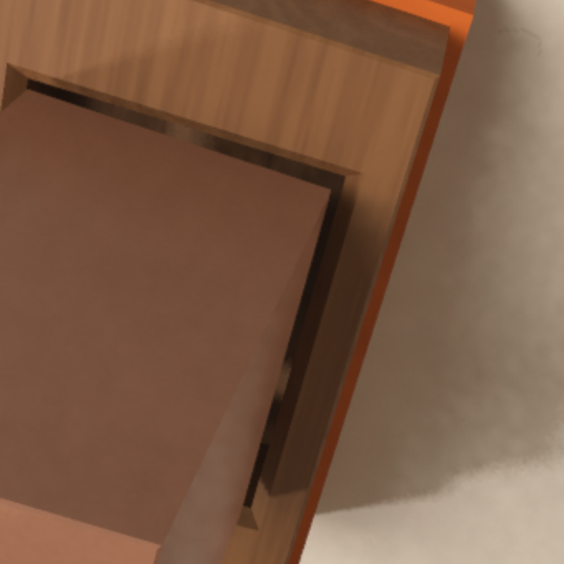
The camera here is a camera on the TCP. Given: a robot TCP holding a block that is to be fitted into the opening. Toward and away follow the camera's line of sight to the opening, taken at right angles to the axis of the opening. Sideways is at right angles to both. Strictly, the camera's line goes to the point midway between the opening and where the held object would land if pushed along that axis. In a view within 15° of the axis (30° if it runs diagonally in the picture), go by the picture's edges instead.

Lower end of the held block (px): [143, 321]
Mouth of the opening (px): [146, 321]
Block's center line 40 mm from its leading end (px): [21, 511]
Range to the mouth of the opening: 18.1 cm
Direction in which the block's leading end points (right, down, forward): [0.06, -0.51, 0.86]
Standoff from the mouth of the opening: 2 mm
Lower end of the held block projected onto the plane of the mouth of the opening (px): [147, 312]
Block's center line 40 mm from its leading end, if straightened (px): [41, 517]
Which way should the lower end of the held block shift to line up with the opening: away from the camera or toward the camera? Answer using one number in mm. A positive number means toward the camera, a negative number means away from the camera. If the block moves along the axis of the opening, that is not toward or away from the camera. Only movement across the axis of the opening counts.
-1
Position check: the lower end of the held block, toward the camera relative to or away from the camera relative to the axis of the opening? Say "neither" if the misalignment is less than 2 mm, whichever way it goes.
neither
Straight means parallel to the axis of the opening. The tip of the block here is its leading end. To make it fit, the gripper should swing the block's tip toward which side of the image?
Left
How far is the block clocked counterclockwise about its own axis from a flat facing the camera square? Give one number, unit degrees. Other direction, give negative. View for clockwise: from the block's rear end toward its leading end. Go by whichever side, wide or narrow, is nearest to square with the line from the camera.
17
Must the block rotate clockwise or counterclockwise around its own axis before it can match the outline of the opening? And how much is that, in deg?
0°
